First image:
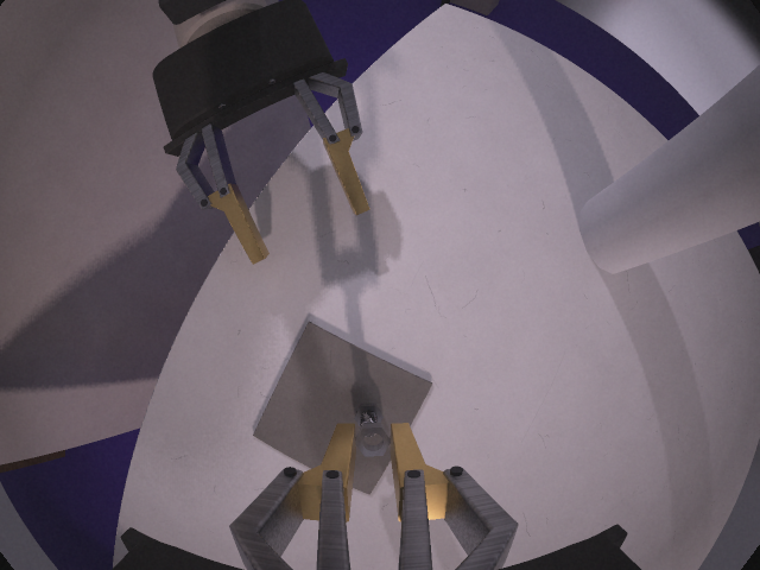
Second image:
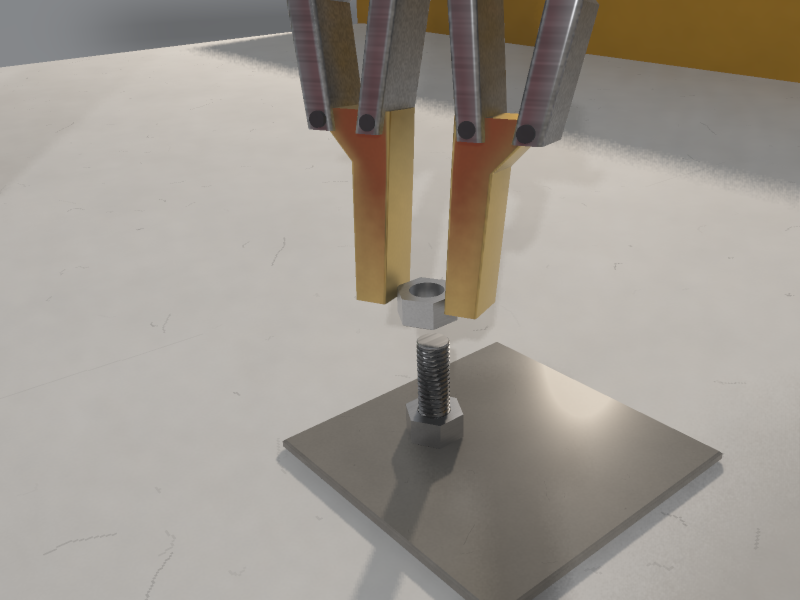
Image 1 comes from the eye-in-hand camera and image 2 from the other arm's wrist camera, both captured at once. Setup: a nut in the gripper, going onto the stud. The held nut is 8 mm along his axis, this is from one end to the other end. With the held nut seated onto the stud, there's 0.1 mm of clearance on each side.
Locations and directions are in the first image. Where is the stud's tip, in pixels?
(368, 429)
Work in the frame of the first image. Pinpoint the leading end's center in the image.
(373, 436)
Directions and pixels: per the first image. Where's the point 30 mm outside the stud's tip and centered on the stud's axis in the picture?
(367, 449)
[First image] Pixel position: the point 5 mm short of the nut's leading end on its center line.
(373, 439)
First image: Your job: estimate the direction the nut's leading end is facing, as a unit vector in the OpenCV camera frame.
[-0.02, 0.20, 0.98]
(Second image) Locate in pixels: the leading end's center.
(427, 316)
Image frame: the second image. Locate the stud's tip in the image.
(432, 340)
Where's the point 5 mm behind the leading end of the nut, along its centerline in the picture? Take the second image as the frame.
(426, 300)
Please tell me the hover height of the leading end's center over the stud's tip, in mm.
6
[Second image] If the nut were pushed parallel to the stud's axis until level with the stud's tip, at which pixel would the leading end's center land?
(427, 335)
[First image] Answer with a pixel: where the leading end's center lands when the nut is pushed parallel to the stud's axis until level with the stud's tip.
(373, 433)
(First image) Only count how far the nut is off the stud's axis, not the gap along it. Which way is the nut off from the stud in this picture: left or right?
right
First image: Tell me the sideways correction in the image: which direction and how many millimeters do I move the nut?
Left, 3 mm
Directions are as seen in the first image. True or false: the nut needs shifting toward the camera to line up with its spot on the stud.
True
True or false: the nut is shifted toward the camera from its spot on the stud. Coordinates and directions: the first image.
False
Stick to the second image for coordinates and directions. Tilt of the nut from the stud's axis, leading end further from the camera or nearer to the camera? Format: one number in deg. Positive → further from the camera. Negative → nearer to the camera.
0
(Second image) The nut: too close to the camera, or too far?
Too far
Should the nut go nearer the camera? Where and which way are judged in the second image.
Yes
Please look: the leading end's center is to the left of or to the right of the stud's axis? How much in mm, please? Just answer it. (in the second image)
2 mm left
